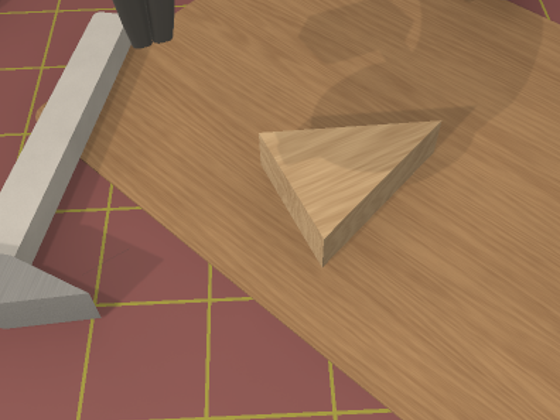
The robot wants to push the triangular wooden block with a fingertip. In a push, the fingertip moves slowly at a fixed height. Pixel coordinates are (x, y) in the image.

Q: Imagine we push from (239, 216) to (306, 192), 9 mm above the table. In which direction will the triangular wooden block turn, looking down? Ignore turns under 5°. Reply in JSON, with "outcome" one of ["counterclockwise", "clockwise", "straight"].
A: {"outcome": "straight"}
